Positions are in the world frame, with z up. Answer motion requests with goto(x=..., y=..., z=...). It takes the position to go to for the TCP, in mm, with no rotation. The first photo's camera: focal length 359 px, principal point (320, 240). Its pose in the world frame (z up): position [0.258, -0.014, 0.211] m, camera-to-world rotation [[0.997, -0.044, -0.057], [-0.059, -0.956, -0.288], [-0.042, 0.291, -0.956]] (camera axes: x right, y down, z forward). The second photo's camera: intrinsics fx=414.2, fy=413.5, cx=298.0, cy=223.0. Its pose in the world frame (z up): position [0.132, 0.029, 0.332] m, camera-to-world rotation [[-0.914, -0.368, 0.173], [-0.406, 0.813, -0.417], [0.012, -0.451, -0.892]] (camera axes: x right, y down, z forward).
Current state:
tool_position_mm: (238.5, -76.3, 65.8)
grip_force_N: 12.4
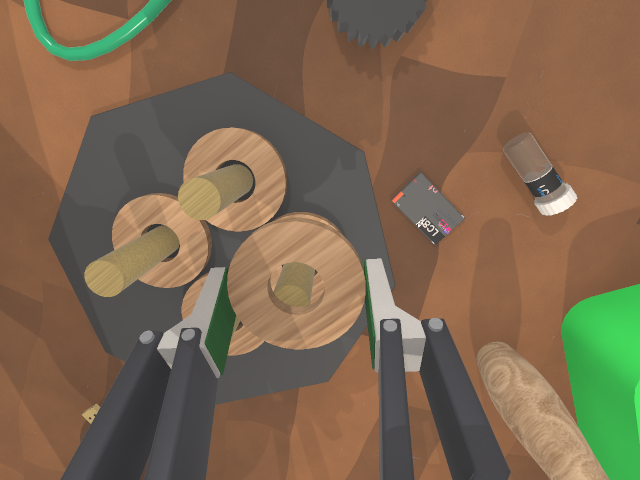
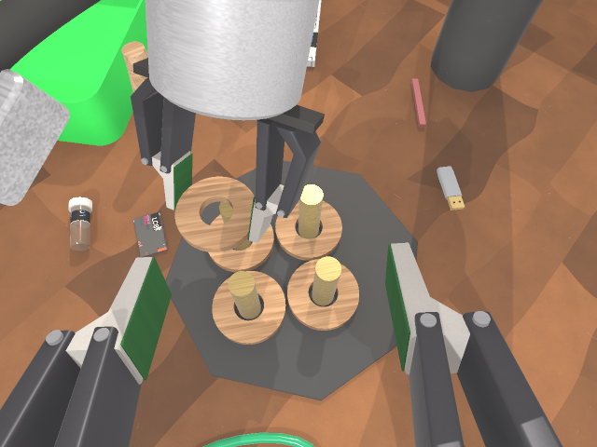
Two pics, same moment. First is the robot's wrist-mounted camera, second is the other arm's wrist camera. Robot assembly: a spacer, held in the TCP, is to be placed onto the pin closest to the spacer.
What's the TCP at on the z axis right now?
65.8

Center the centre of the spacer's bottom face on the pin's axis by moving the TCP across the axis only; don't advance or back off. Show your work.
Now at (238.5, -76.3, 65.8)
Move by (-4.6, -11.3, 0.0)
x: 238.5 - 4.6 = 233.9
y: -76.3 - 11.3 = -87.6
z: 65.8 + 0.0 = 65.8
Final answer: goto(x=233.9, y=-87.6, z=65.8)

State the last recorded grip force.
12.4 N
